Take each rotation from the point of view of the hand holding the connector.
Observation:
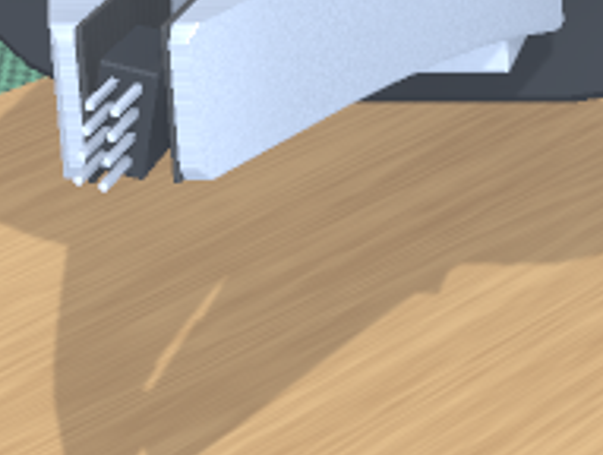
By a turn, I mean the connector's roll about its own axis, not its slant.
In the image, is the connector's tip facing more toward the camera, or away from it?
toward

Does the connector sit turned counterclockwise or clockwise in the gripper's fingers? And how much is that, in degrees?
counterclockwise, 14°
